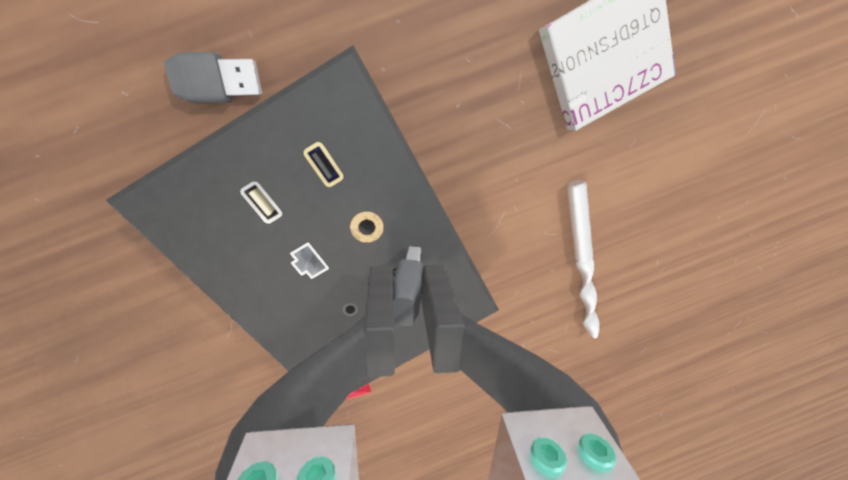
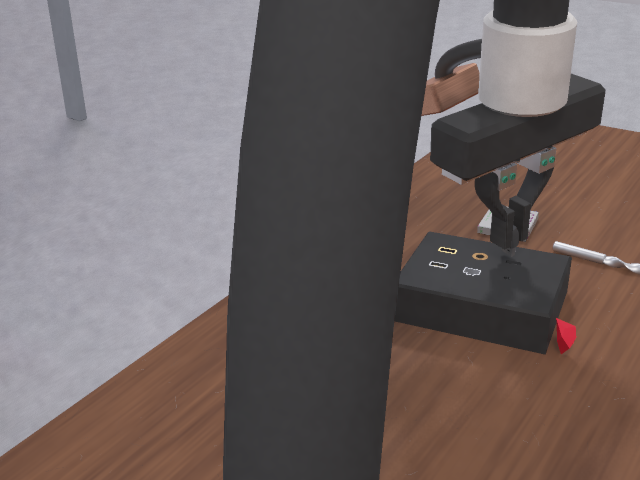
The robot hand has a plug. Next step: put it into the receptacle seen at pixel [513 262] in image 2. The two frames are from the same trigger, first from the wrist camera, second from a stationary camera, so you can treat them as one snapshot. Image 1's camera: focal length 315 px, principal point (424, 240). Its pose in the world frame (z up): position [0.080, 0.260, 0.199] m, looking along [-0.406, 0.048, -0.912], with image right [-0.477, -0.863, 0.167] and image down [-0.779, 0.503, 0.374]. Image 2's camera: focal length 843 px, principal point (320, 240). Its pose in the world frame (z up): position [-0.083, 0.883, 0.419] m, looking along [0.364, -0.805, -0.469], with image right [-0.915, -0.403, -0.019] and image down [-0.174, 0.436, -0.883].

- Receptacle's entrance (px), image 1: (402, 279)
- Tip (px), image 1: (414, 259)
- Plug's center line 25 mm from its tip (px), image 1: (405, 301)
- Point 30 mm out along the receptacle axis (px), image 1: (412, 323)
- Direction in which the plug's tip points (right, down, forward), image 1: [0.09, -0.52, 0.85]
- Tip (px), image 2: (507, 252)
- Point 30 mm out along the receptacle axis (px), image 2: (517, 229)
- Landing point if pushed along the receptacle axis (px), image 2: (507, 255)
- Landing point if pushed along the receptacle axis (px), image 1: (413, 255)
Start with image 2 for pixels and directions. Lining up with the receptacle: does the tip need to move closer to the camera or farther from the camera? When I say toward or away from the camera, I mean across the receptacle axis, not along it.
Closer
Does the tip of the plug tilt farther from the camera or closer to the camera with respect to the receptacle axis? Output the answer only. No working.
Farther
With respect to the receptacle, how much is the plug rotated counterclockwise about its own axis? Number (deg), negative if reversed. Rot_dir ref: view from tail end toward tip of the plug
-31
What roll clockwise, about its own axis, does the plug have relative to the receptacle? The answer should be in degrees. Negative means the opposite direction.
31
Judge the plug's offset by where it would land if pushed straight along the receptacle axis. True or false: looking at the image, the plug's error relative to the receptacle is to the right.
False
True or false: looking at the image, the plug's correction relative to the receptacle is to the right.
True
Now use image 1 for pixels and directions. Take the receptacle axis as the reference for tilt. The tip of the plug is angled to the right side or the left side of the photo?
It is angled to the right side.
